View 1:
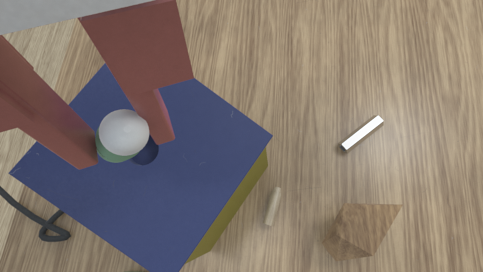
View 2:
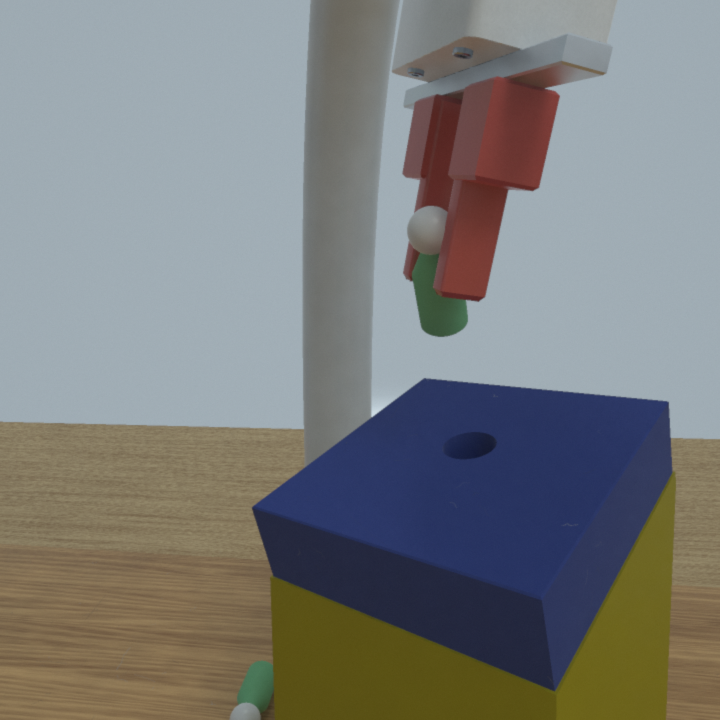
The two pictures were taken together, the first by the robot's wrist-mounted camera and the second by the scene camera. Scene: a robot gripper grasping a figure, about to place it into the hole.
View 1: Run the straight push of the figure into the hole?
Not yet. Swing the figure's back end 21° to the left, pivoting on its leading end. Then guide it straight in.
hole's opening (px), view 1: (141, 148)
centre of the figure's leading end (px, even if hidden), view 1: (116, 143)
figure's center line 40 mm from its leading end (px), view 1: (127, 129)
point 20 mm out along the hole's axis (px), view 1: (132, 146)
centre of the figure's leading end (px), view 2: (444, 322)
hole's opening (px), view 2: (469, 445)
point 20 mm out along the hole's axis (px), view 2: (460, 392)
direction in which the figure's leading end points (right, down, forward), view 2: [0.19, 0.74, 0.65]
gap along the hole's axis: 45 mm
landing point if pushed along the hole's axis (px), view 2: (466, 446)
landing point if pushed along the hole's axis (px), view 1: (142, 150)
